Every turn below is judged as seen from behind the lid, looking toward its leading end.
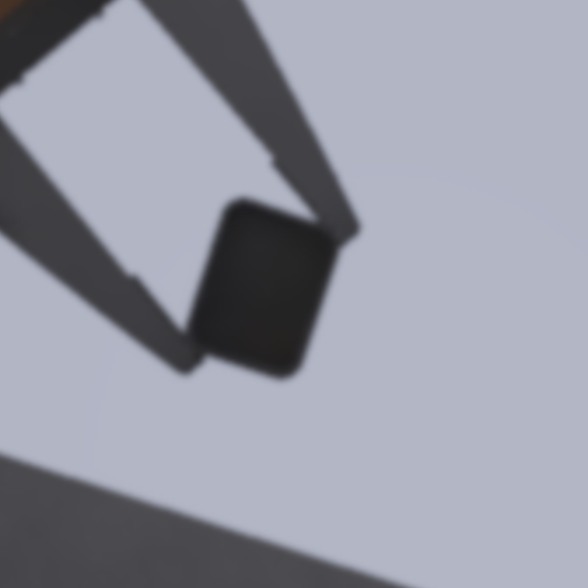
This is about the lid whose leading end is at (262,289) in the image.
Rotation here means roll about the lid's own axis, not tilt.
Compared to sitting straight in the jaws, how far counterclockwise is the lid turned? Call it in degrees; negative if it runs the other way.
-32

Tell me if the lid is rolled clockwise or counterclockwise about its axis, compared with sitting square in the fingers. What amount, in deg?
clockwise, 32°
